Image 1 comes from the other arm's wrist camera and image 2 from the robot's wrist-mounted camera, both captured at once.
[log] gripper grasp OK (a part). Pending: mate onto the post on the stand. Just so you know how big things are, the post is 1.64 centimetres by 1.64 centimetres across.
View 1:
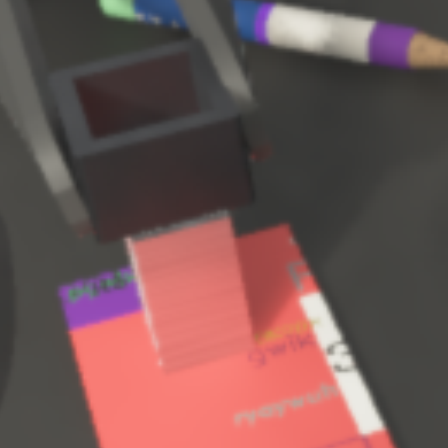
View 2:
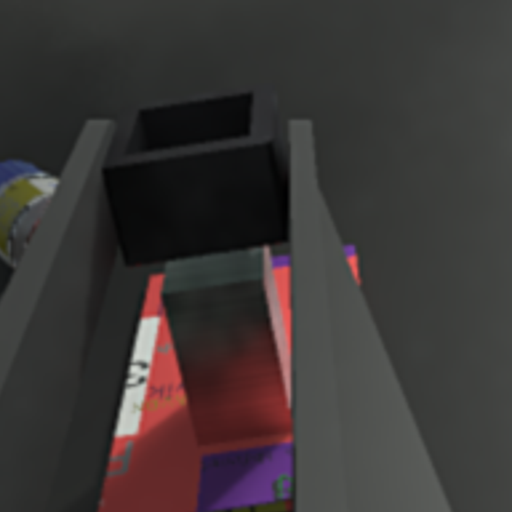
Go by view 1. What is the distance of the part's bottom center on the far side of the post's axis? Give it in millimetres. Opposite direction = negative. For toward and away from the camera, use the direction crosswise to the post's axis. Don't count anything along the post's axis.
-2
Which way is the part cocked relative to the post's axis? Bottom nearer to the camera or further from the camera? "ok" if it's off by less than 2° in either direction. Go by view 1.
ok
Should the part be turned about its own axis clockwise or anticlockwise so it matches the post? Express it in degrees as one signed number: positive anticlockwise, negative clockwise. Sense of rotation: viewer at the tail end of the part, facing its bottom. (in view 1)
0
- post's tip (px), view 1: [170, 203]
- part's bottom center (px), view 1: [161, 180]
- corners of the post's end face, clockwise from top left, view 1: [113, 189], [206, 164], [229, 217], [132, 243]
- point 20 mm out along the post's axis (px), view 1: [148, 103]
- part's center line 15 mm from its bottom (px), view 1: [144, 104]
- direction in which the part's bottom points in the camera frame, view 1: [0.07, 0.77, 0.63]
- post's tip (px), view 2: [214, 260]
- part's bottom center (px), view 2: [212, 218]
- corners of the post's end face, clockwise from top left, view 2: [169, 245], [265, 230], [263, 278], [159, 294]
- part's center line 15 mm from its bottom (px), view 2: [194, 134]
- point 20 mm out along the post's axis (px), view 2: [189, 149]
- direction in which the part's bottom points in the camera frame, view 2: [0.15, 0.91, 0.40]
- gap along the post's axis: 6 mm
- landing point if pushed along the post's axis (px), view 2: [220, 253]
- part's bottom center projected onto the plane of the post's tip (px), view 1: [168, 212]
